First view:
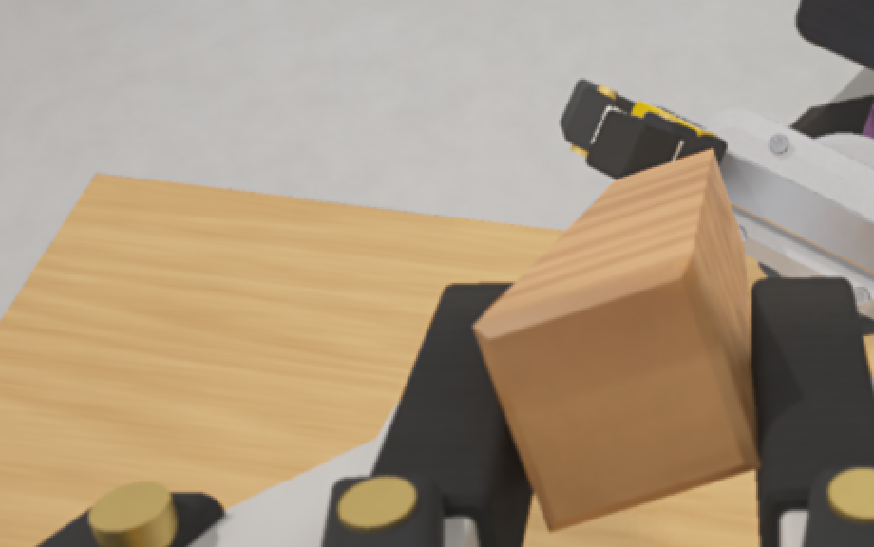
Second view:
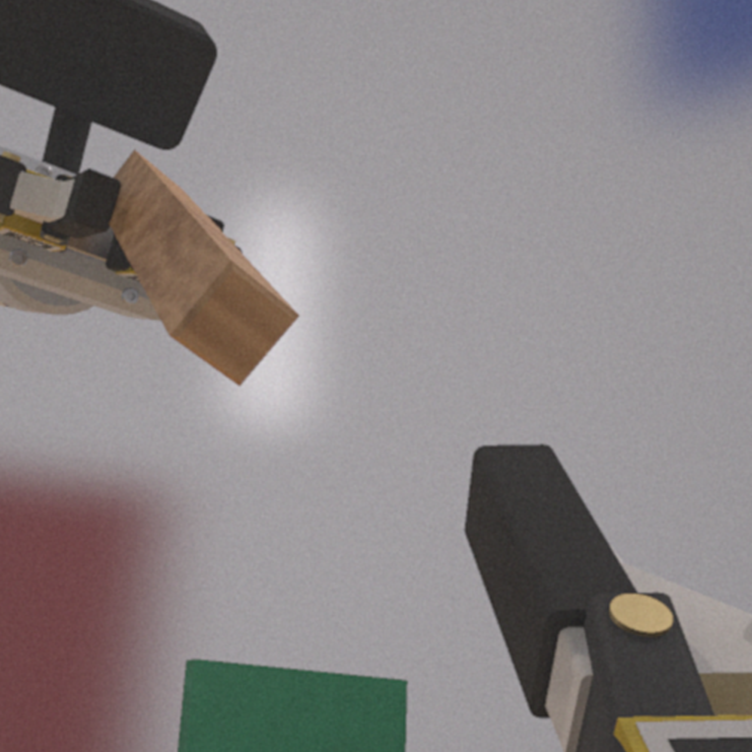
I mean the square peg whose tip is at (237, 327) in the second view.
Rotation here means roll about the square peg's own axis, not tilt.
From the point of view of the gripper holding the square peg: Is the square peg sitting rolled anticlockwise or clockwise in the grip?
anticlockwise

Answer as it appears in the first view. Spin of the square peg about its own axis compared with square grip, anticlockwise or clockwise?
anticlockwise
